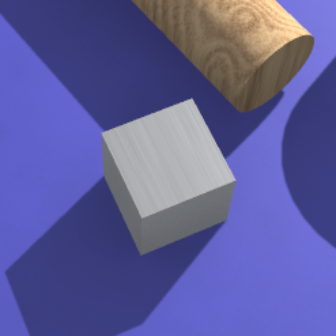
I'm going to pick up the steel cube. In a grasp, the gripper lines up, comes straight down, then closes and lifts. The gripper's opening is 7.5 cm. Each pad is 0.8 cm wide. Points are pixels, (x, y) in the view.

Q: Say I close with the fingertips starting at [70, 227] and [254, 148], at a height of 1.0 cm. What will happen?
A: It's held firmly, and lifts cleanly.
